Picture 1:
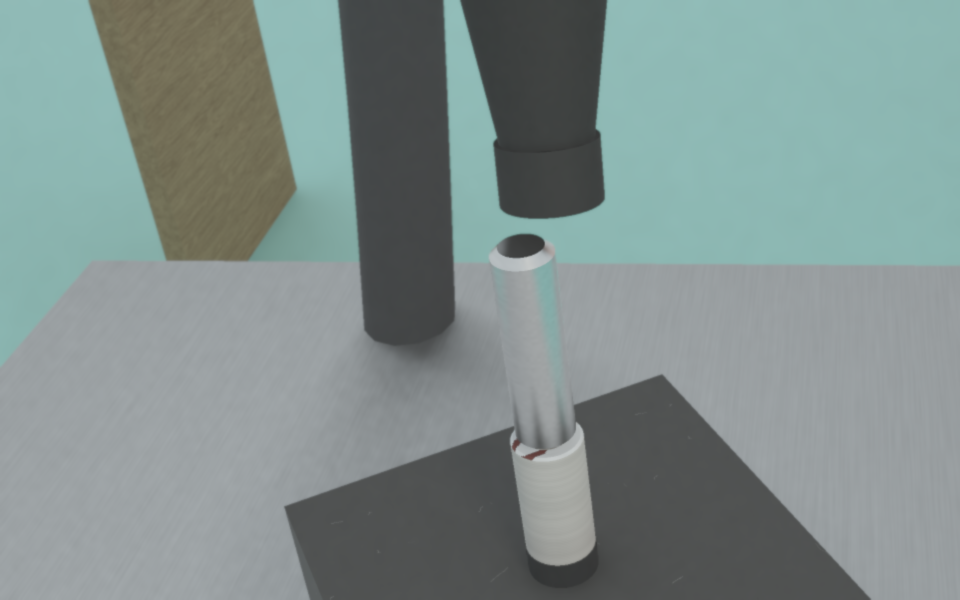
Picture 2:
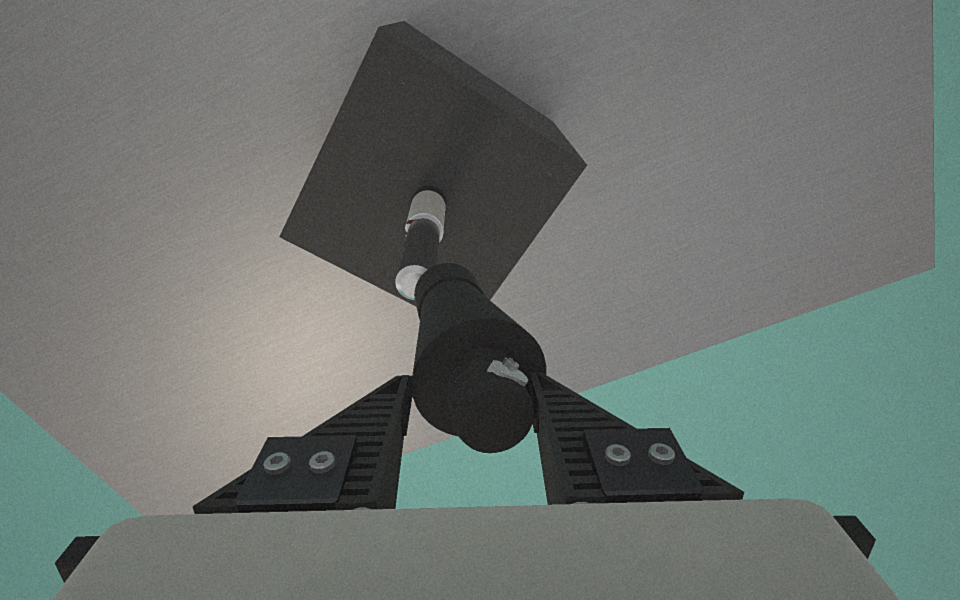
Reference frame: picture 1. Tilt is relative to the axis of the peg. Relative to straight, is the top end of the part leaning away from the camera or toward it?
It leans 11 degrees away from the camera.

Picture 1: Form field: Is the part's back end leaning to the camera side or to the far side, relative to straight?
The back end leans 11° to the far side.

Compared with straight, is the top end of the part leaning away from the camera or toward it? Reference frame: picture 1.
Away

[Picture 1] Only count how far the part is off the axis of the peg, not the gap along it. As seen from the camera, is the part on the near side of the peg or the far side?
far

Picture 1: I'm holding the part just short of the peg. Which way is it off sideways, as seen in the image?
Right.

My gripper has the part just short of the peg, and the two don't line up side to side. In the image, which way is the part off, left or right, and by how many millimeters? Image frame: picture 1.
Right, 8 mm

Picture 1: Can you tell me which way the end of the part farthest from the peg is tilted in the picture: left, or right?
Right

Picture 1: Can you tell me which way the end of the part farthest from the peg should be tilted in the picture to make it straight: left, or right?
Left

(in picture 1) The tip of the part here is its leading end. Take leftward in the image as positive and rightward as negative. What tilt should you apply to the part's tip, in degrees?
-2°
